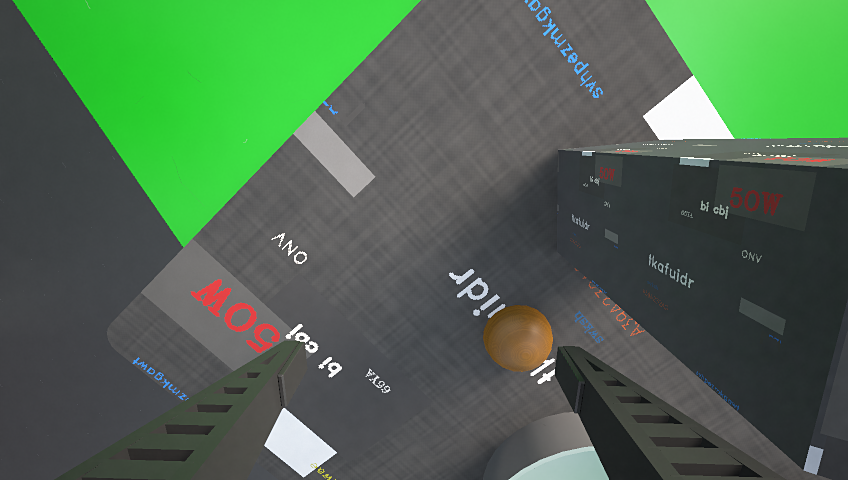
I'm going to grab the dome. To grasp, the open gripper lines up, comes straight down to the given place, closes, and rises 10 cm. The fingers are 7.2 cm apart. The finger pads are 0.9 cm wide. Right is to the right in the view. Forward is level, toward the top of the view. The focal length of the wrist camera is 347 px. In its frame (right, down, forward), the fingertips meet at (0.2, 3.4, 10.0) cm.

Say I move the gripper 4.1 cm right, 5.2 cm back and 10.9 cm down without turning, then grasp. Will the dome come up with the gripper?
No.

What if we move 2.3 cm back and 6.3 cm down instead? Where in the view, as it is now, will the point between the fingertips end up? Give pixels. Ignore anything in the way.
(430, 321)

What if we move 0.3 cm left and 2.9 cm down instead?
(422, 310)
